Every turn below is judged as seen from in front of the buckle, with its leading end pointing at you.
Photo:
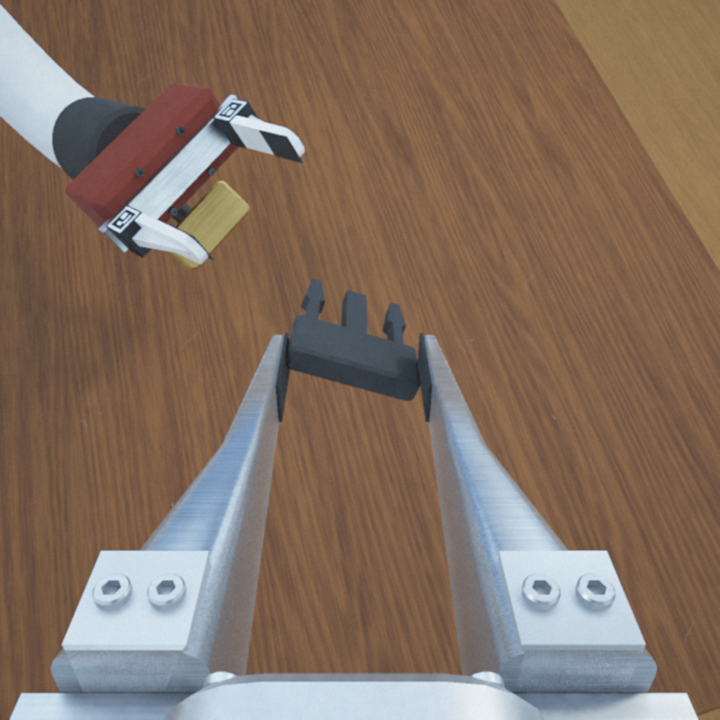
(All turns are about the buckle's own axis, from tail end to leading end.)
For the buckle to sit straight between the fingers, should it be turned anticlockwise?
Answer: No

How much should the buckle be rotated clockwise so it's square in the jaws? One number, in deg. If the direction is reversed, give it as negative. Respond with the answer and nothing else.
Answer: 19.1
